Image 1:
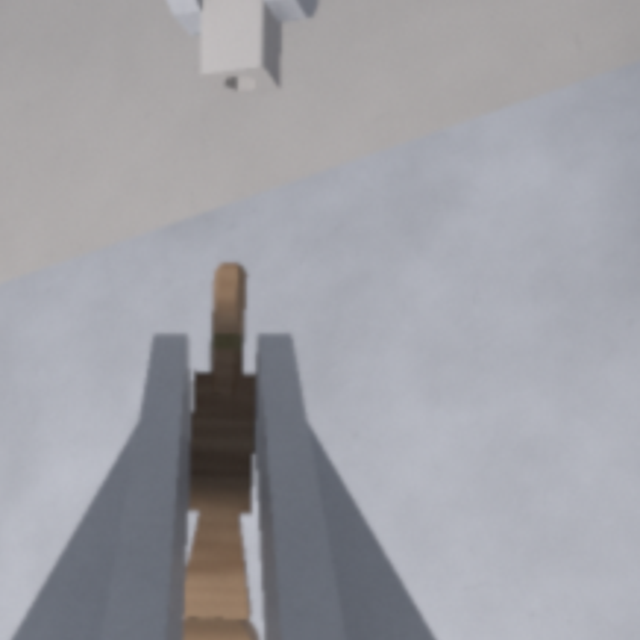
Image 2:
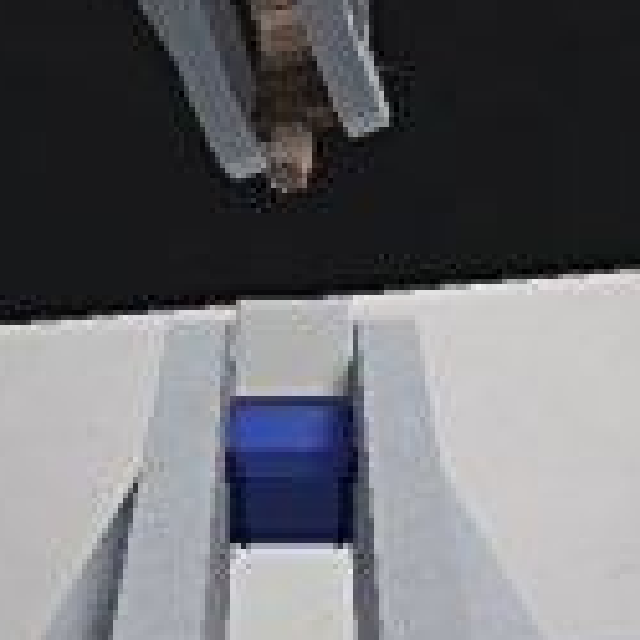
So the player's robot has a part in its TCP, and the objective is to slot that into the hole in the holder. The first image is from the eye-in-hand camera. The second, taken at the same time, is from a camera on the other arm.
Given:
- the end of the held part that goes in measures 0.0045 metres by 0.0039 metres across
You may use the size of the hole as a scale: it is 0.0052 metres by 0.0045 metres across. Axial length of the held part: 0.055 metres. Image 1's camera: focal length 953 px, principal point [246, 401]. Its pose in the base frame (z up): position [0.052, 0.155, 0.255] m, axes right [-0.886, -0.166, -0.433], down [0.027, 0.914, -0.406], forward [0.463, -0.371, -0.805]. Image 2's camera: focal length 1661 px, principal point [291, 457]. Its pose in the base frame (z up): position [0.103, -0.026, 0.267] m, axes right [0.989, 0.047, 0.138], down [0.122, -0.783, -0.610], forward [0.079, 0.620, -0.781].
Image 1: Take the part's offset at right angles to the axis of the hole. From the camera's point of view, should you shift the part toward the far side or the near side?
The far side
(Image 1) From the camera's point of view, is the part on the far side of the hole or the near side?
The near side
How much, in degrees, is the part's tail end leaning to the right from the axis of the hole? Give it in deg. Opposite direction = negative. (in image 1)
-2
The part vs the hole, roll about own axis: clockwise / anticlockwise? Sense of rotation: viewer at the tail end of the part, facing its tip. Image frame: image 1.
Clockwise
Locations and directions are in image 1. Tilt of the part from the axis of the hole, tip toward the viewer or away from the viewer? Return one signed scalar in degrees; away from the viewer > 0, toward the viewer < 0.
-1
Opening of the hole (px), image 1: [241, 83]
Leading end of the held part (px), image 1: [231, 264]
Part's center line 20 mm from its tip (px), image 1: [224, 416]
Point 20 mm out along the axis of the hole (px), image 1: [238, 225]
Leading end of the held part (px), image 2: [288, 176]
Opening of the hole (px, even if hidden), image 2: [291, 344]
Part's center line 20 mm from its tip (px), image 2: [295, 102]
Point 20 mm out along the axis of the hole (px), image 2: [291, 239]
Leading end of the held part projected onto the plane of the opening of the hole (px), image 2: [287, 306]
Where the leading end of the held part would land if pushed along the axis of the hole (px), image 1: [234, 72]
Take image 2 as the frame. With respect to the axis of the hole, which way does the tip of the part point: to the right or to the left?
Left
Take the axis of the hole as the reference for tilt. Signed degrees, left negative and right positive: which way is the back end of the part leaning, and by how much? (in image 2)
+2°
